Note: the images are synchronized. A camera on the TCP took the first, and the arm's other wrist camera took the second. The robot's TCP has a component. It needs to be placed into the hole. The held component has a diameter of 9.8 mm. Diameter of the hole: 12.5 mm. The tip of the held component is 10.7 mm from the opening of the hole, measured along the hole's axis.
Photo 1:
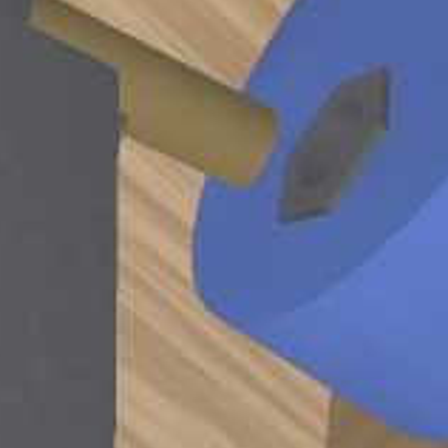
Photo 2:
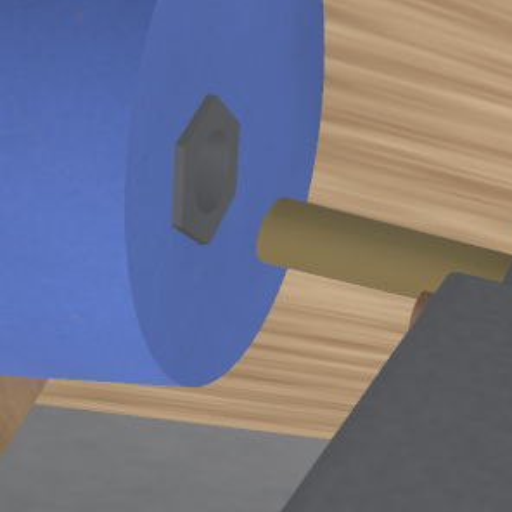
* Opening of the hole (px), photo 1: (330, 142)
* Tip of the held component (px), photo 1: (251, 147)
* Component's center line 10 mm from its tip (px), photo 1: (179, 111)
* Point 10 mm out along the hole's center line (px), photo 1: (265, 98)
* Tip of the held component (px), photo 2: (275, 229)
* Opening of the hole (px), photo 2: (212, 171)
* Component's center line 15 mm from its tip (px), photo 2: (386, 257)
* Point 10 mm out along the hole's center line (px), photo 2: (291, 182)
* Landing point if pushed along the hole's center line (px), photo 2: (186, 219)
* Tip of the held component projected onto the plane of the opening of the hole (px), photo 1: (324, 196)
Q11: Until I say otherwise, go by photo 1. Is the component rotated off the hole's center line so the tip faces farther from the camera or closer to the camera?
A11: Farther
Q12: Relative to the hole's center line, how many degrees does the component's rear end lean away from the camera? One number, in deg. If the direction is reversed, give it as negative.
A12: -9
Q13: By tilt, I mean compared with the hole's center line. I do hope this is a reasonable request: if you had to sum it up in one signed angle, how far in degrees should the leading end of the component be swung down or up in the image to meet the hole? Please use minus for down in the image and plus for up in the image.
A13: -6°
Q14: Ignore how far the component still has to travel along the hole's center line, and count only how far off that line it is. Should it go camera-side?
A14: No.
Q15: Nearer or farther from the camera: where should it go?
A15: farther
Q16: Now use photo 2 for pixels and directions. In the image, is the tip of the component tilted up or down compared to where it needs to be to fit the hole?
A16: up
